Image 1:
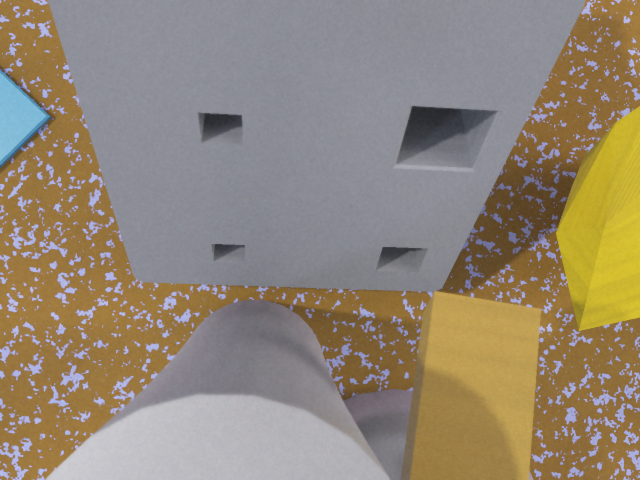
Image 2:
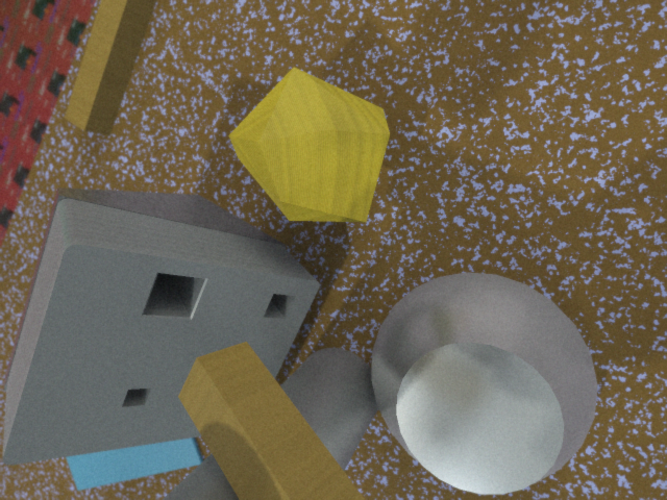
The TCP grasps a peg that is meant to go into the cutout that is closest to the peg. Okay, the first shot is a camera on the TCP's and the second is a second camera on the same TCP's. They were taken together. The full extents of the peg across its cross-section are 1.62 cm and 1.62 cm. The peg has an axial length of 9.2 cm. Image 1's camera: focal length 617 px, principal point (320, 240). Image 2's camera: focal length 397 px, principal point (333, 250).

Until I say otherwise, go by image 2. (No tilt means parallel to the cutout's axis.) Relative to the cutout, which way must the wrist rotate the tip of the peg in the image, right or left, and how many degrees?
Right, 6 degrees

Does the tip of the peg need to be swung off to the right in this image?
Yes.

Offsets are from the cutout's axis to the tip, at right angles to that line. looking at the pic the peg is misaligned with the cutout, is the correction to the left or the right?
to the left

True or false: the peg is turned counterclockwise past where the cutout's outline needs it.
True

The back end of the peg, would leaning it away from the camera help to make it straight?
No

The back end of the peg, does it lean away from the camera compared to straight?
Yes
